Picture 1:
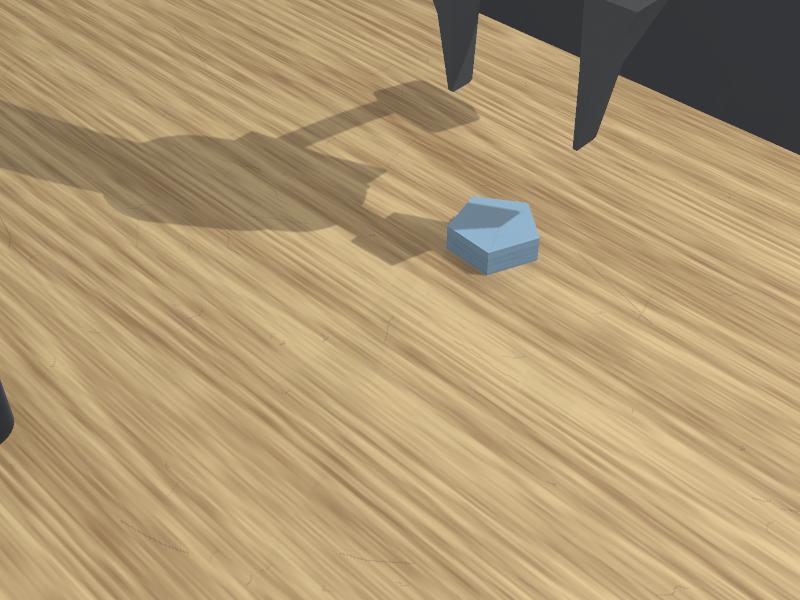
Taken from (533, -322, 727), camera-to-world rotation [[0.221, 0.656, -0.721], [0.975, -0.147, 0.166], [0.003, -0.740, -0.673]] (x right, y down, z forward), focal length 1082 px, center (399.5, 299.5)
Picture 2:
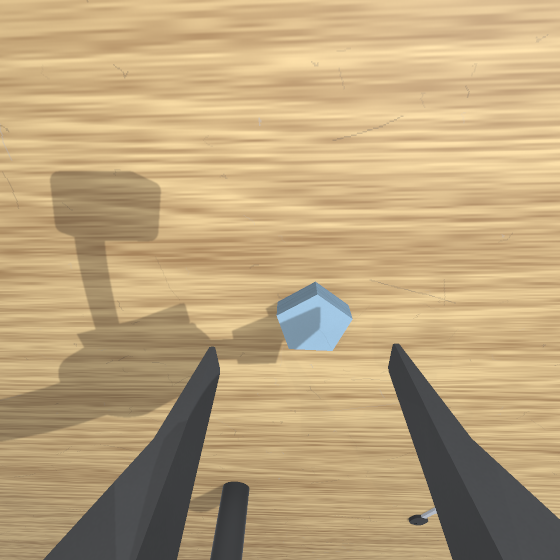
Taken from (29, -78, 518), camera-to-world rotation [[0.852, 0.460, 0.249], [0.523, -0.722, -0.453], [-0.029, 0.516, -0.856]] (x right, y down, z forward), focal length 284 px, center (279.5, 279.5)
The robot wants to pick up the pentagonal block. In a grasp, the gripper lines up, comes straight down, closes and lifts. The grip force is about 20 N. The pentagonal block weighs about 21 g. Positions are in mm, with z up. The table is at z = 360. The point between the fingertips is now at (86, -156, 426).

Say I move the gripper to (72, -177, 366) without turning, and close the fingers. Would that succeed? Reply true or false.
false
